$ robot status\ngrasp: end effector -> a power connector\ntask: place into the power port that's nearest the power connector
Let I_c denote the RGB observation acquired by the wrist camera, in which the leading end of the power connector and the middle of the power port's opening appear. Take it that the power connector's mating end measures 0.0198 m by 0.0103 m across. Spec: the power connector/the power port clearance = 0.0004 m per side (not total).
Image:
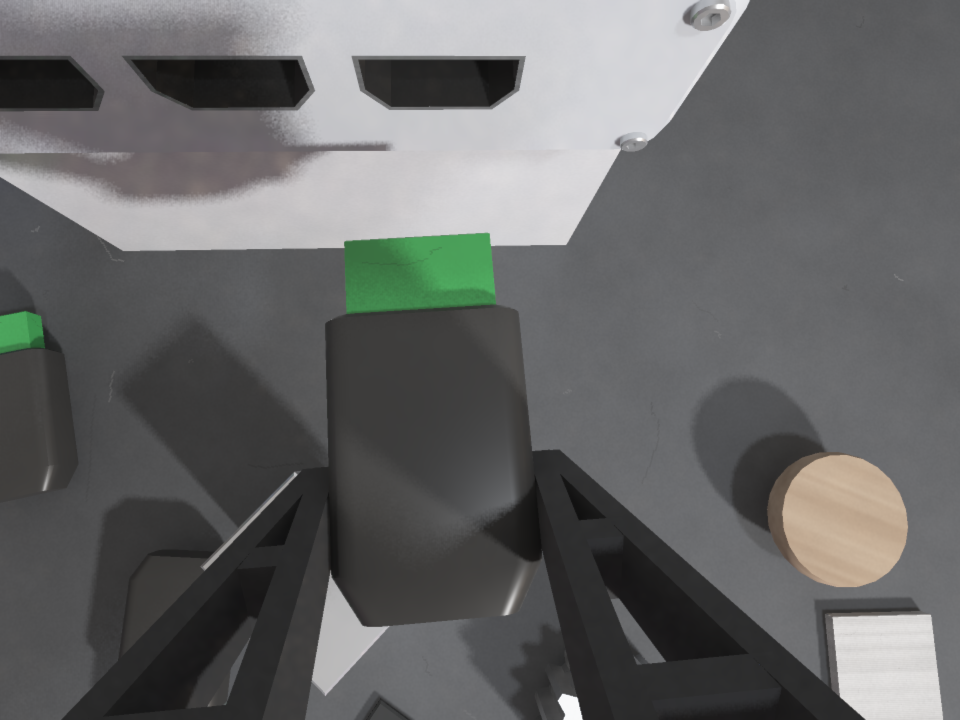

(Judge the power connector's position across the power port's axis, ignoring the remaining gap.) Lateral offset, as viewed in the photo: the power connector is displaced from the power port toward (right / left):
Left

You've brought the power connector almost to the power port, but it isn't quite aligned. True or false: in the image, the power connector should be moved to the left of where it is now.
False

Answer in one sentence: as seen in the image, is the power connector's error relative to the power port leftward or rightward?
Its error is leftward.

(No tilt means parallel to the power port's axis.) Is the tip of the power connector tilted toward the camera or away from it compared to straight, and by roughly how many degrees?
Away from the camera, 4°

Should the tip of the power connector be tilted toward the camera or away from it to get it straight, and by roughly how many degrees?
Toward the camera, 4°

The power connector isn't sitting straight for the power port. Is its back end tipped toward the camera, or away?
Toward

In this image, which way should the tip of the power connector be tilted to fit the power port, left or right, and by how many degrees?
Right, 3 degrees

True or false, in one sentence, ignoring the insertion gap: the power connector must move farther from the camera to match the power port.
False, it must not move farther from the camera.

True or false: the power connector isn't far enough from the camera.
False

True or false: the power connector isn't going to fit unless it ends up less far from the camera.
True
